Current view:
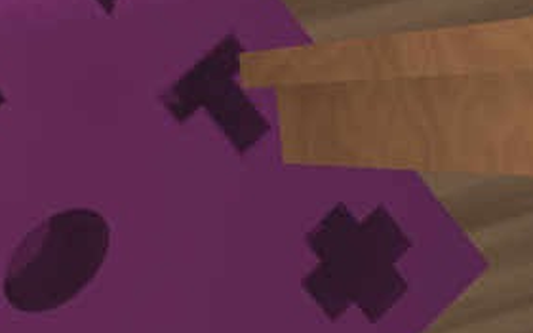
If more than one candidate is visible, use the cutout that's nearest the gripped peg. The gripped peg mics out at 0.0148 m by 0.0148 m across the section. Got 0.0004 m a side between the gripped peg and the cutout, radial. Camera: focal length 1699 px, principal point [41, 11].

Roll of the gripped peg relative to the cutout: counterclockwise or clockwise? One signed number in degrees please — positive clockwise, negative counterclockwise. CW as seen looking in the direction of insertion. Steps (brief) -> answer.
Across its leading end, its midline runs from [291, 48] to [303, 160]
Matched to the cutout, that would run from [262, 61] to [332, 147]
So it's rolled about 35° clockwise
So: 35

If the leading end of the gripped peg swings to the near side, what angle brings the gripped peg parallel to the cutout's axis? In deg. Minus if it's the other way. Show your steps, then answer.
If it were straight, the gripped peg would be seen about 23° from end-on
It's seen about 22° from end-on
Its back end leans 23 - 22 = 1° to the near side, so its leading end points to the far side
So: 1

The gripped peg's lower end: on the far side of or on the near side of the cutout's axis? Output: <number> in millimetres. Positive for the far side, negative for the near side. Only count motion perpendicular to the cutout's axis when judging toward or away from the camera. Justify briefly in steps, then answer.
Leading end at [297, 104], cutout at [229, 103]
Gap along the axis ≈ 43.9 mm
Pushed straight in, it lands at [184, 101]
Its miss has a component of 44.6 px to the near side
Scale that way ≈ 6.02 px/mm
Offset = 44.6 / 6.02 = 7.4 mm
So: -7.4

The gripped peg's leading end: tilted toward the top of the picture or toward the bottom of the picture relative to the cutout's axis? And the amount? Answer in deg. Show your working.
Leading end at [297, 104]
50 mm back along its center line: [485, 97]
If it were straight, that would be at [494, 109]
The difference has a component of 11.9 px toward the top of the picture
At about 9.78 px/mm, that's 11.9 / 9.78 = 1.2 mm
Its back end leans asin(1.2 / 50) = 1° that way, so its leading end points toward the bottom of the picture
So: 1 degree down
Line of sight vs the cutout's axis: 21 degrees
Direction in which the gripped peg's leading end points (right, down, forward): [-0.24, 0.07, 0.97]
